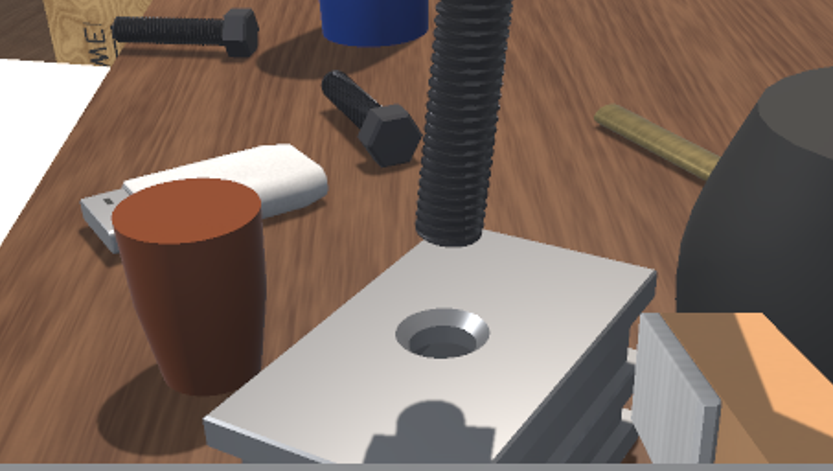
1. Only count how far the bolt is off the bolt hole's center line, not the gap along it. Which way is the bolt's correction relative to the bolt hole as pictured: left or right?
Left

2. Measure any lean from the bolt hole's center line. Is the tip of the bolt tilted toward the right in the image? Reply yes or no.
no

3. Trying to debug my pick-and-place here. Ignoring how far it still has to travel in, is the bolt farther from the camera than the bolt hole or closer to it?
Closer

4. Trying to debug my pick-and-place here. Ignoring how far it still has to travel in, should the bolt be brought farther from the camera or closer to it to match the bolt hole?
Farther

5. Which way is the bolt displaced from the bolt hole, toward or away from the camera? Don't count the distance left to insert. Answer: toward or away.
toward
